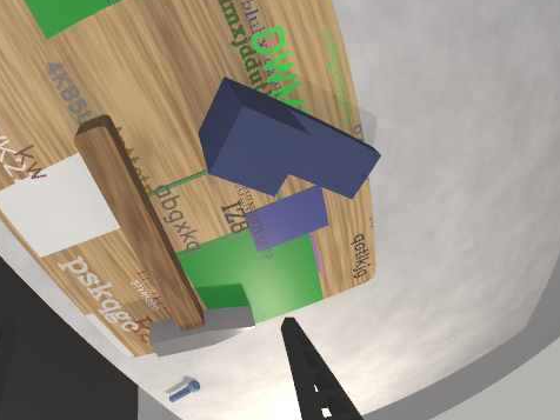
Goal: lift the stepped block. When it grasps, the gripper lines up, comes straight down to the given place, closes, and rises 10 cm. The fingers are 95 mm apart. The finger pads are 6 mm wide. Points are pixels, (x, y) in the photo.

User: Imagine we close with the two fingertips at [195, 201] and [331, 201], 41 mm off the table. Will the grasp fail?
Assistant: Yes
